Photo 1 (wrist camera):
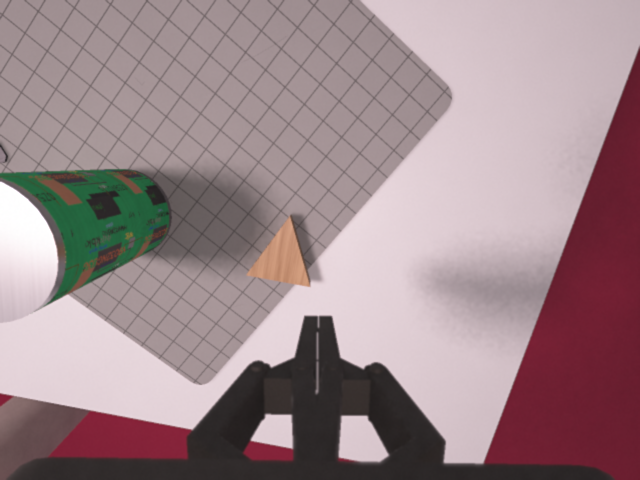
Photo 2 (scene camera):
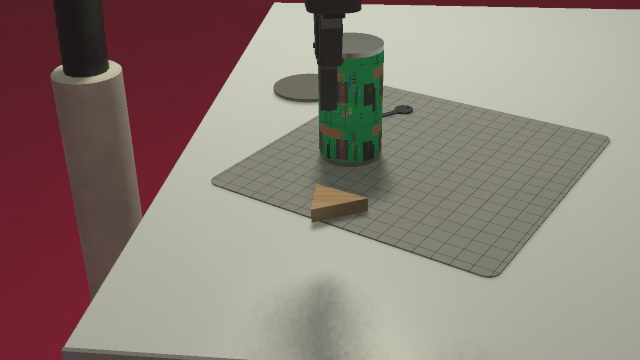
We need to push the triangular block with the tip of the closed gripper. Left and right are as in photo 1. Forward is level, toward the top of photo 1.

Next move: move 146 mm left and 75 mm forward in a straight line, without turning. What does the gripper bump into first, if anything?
The can
